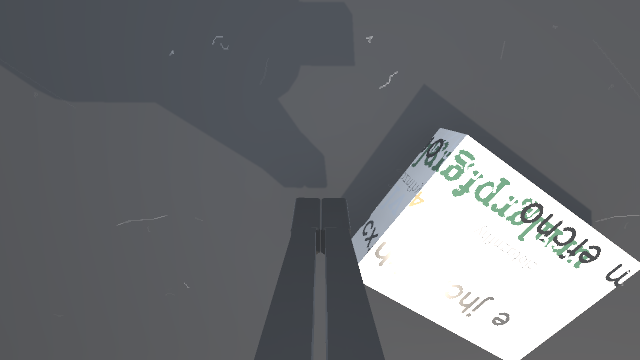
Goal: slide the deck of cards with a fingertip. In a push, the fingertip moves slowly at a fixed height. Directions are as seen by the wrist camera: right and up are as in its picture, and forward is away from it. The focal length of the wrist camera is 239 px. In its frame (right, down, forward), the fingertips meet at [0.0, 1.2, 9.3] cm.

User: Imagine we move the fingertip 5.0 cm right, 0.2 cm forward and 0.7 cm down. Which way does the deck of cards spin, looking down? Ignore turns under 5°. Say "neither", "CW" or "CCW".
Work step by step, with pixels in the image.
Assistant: The push goes from [320, 210] to [446, 226].
In the image, it goes mostly right.
The center of mass is at [479, 255]. Projected to the push's height, it's at [486, 262].
The push's line passes above the center of mass.
Pushing right, above the center of mass, turns it clockwise.
Answer: CW

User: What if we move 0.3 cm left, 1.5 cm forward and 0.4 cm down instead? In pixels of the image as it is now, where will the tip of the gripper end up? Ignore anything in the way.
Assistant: [313, 213]

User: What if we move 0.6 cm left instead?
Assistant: [304, 210]
